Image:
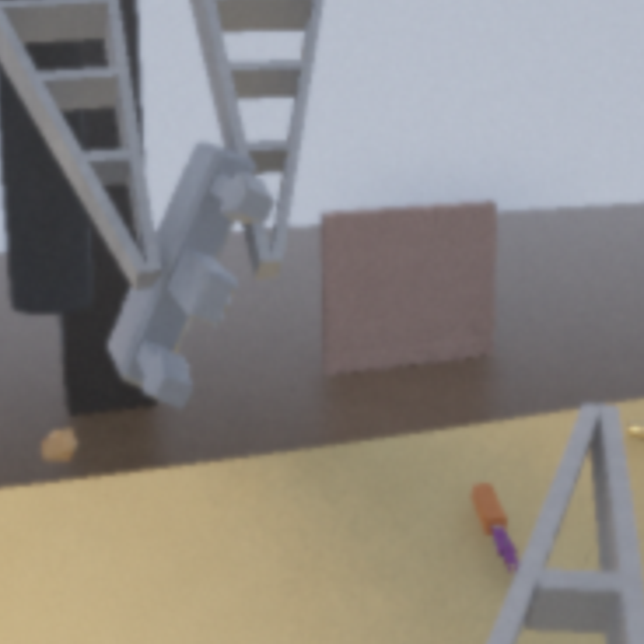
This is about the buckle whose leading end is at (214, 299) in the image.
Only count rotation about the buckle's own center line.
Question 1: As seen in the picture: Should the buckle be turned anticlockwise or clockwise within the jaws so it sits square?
anticlockwise
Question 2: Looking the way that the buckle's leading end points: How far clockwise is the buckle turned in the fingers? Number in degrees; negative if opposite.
-27
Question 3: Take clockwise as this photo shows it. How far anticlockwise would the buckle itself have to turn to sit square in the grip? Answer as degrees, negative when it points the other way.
27
